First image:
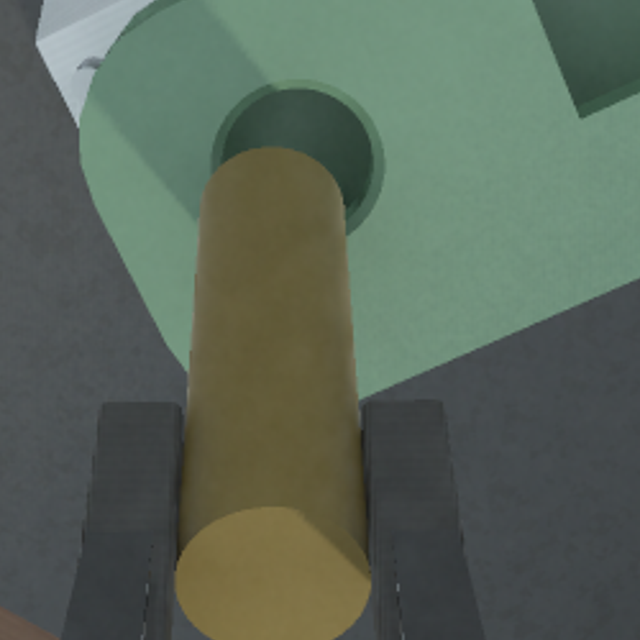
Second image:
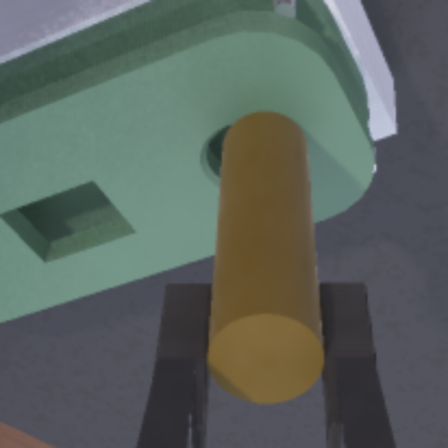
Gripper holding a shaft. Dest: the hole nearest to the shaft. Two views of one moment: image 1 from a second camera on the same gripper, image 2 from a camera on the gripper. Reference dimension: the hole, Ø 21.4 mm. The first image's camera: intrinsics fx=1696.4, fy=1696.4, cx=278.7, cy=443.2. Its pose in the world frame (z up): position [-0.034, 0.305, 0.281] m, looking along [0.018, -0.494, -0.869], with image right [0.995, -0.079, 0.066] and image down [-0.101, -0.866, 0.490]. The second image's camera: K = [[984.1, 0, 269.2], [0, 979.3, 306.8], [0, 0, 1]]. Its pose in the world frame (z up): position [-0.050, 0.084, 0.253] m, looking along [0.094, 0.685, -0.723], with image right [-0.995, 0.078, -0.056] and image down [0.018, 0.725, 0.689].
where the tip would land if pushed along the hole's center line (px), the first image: [271, 207]
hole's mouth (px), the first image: [297, 166]
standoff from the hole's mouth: 2.7 mm
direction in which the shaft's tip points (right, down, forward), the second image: [0.00, -0.60, 0.80]

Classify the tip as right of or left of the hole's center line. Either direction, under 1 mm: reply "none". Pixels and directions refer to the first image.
left

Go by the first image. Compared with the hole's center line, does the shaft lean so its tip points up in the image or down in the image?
up

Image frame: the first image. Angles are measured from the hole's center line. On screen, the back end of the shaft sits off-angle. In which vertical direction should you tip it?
Up

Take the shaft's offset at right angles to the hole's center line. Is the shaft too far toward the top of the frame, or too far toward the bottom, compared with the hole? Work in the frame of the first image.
Too far toward the bottom

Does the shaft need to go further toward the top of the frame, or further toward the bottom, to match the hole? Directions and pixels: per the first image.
Further toward the top
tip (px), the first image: [271, 212]
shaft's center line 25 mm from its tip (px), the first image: [272, 307]

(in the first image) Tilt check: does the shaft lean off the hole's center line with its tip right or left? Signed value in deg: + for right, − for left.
0
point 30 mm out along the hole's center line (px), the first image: [300, 219]
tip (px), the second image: [265, 150]
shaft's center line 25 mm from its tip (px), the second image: [265, 203]
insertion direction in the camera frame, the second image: [-0.01, -0.78, 0.62]
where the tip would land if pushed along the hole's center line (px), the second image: [265, 142]
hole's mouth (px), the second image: [250, 160]
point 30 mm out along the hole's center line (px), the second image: [249, 252]

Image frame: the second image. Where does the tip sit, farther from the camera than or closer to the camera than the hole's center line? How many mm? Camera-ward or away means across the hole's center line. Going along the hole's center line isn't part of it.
5.8 mm closer

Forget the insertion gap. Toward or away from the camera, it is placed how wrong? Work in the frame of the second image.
Too much toward the camera

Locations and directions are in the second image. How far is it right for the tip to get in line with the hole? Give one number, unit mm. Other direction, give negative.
-3.6

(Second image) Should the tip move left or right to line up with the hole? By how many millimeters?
3.6 mm left
